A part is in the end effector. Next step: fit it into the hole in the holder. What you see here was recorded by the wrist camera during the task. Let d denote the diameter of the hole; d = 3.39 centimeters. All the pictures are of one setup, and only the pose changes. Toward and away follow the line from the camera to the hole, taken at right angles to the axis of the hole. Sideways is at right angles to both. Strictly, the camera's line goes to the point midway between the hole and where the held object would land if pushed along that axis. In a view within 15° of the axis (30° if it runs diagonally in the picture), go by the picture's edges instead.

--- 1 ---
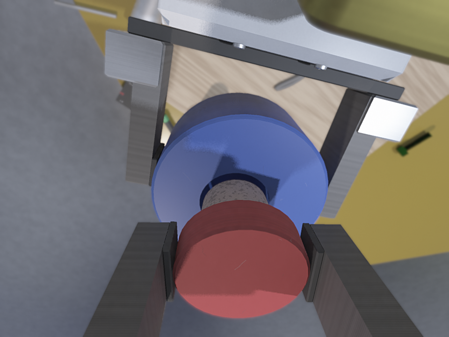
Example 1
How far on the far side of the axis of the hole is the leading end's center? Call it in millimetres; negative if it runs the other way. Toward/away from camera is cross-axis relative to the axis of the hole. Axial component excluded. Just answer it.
0
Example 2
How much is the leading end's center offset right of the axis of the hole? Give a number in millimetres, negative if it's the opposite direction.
0
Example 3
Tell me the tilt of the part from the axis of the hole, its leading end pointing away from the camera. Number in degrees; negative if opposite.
0
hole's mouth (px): (234, 203)

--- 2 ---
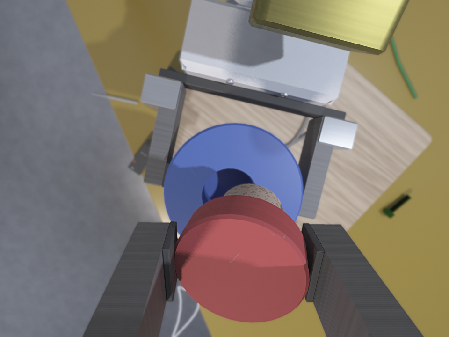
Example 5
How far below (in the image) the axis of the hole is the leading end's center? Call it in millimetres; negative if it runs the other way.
0
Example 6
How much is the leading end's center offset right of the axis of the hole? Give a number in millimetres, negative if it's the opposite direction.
8
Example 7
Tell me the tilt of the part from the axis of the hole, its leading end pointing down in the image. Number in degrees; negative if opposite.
-15
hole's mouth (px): (229, 196)

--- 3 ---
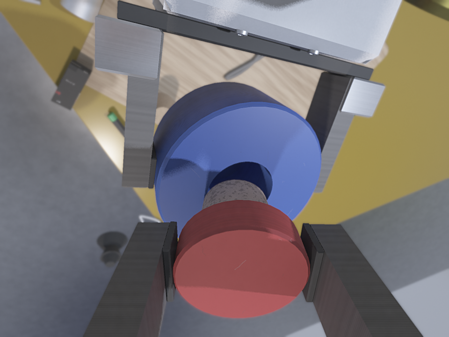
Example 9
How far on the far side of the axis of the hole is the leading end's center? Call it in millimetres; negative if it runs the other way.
2
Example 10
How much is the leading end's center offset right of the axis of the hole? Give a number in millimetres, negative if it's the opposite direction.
-6
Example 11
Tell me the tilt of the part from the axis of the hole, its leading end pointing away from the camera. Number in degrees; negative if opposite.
8
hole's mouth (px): (240, 192)

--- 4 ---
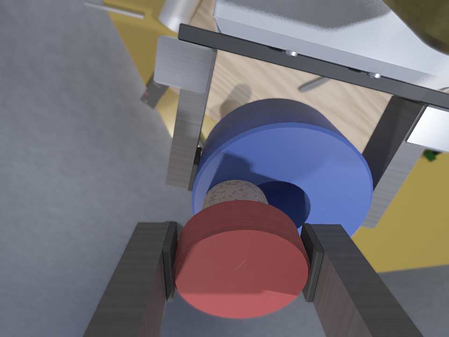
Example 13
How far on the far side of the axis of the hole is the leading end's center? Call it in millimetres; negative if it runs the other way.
-5
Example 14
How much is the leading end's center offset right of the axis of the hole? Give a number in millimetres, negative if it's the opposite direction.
-18
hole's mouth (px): (274, 210)

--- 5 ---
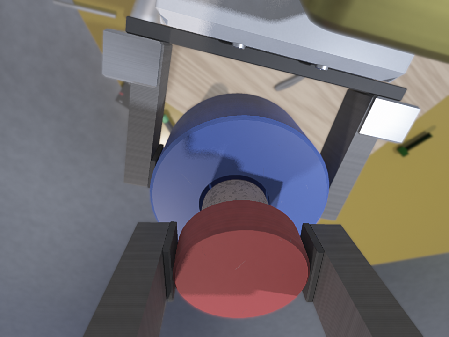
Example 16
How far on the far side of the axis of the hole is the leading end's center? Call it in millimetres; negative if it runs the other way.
0
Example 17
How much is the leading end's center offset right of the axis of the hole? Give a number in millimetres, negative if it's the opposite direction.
0
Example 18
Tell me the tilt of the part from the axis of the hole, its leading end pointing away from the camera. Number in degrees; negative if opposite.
0
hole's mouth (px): (234, 205)

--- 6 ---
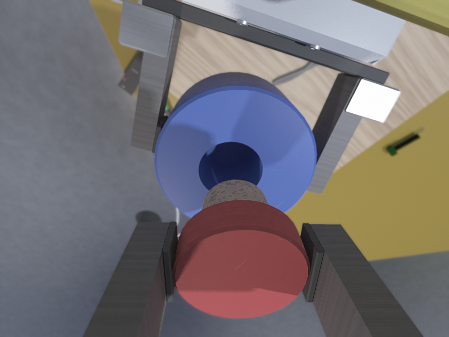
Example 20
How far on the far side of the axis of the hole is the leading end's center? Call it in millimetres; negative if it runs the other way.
8
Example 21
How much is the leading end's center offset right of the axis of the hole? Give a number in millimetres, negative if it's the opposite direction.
1
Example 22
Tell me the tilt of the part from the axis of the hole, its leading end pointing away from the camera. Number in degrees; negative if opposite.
0
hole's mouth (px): (230, 171)

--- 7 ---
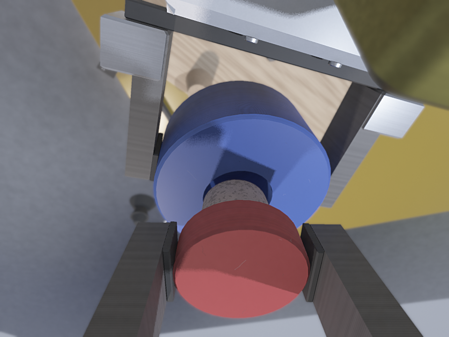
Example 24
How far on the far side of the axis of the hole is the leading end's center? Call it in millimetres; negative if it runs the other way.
1
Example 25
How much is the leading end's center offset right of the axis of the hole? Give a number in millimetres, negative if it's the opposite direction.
-2
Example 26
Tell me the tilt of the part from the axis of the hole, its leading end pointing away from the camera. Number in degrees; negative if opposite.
9
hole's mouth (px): (237, 198)
